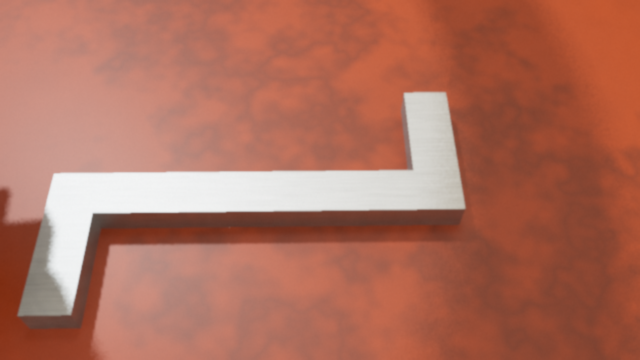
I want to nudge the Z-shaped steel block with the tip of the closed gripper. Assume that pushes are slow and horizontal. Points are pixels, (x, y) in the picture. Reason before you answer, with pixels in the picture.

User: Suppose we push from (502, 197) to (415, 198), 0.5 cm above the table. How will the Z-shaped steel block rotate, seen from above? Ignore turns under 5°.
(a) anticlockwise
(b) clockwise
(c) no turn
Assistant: Center of mass: (257, 199)
The line of the push goes through the center of mass.
That leaves almost no lever to turn it.
Answer: c
